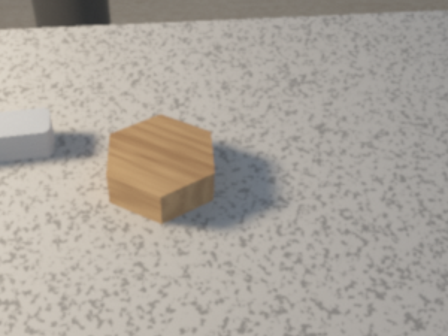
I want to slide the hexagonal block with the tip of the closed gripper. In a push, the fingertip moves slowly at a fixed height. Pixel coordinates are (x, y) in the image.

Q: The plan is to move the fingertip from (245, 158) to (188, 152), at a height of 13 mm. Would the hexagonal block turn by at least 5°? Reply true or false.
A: true
